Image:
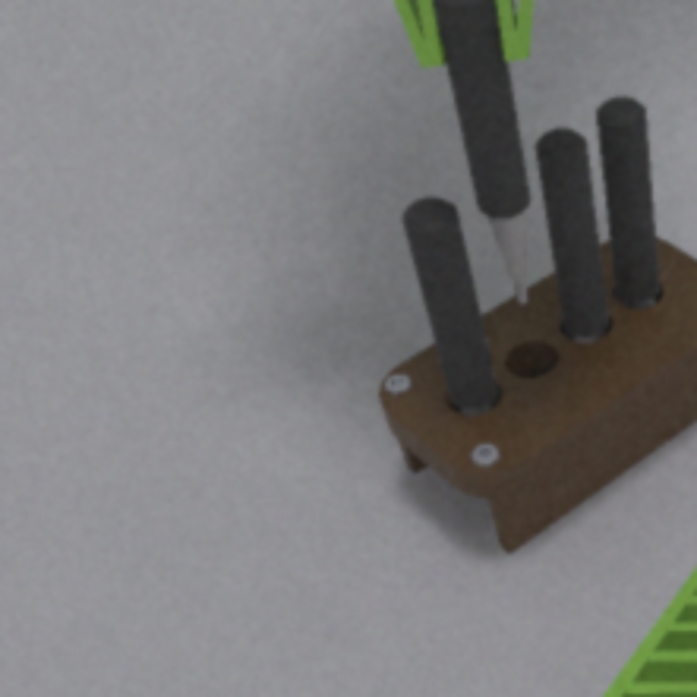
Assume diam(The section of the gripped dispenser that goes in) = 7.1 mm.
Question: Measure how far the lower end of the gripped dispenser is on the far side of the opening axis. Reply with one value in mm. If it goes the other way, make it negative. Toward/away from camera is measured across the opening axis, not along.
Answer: 0.8
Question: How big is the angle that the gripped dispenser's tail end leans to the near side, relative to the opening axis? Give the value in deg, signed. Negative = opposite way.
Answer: 7.4
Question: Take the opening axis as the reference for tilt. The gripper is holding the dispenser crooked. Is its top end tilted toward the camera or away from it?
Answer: toward
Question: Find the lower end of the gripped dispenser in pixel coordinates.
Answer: (523, 300)
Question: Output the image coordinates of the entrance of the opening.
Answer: (531, 359)
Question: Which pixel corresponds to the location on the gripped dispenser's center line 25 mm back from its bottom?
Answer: (503, 196)
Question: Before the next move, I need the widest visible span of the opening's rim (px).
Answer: 55
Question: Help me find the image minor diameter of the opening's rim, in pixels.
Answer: 36
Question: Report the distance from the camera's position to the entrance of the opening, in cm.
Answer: 24.5 cm
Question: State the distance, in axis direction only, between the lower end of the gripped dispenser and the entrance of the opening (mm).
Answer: 13.7
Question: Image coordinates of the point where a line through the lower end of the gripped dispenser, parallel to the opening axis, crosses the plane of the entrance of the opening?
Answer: (533, 356)
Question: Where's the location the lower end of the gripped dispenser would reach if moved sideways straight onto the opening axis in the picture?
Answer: (521, 303)
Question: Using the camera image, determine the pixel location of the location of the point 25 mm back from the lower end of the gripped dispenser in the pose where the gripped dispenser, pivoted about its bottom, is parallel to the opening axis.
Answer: (501, 184)
